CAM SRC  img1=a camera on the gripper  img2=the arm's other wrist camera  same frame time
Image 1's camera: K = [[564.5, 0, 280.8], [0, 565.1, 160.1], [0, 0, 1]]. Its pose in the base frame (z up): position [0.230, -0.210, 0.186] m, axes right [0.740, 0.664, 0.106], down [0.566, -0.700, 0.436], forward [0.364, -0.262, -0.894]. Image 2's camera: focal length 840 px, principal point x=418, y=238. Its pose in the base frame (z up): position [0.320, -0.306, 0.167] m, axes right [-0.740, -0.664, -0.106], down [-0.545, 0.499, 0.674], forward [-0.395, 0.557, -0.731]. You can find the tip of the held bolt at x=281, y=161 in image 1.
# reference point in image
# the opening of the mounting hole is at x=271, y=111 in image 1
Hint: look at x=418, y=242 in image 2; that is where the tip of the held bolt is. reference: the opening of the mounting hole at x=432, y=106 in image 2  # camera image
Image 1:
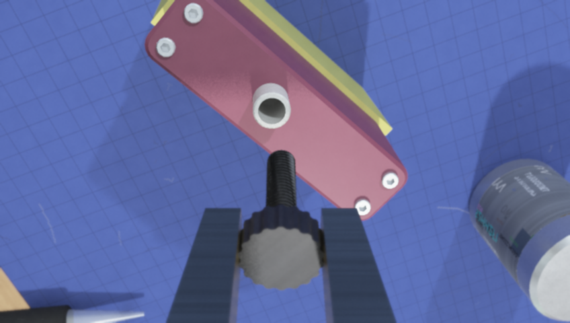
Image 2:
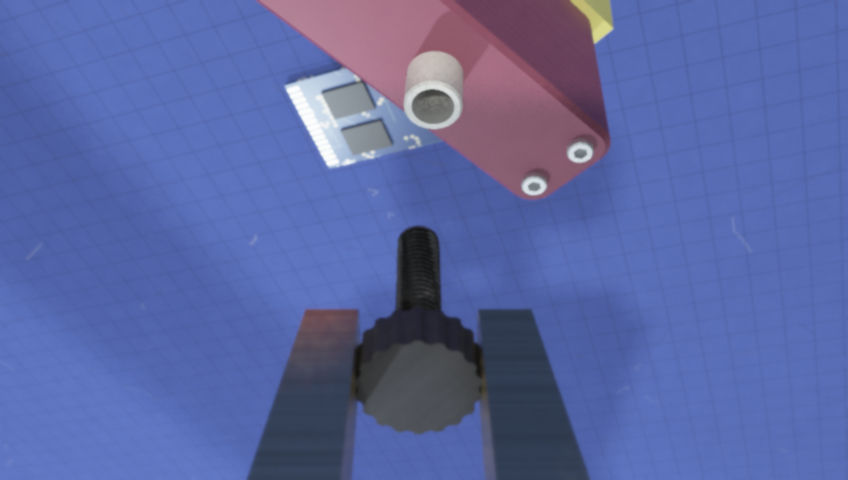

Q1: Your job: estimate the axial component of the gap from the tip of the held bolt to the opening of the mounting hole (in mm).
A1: 32 mm
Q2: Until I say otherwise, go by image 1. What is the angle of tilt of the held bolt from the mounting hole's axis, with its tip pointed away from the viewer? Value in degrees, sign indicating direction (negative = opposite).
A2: -11
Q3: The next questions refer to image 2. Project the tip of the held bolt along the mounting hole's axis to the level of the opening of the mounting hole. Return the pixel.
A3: x=428, y=105
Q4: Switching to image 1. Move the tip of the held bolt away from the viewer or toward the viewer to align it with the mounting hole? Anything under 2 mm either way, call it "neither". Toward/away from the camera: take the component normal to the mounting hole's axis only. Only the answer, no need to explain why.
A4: neither
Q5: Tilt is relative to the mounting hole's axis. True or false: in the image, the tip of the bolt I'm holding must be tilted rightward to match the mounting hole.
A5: False
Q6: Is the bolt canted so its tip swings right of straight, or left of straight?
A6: Right
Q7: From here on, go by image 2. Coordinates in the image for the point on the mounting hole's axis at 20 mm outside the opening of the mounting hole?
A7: x=427, y=187
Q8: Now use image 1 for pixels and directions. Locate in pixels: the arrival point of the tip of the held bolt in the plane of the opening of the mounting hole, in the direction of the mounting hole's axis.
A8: x=274, y=112
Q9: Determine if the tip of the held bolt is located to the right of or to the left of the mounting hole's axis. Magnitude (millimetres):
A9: right, 1 mm
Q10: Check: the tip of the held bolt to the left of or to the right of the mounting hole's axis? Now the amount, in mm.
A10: right, 1 mm
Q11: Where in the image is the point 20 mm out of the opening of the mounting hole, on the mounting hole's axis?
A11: x=275, y=138
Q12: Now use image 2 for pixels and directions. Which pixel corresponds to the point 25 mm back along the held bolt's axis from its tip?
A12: x=418, y=365
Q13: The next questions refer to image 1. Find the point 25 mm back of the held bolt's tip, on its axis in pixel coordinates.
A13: x=281, y=243
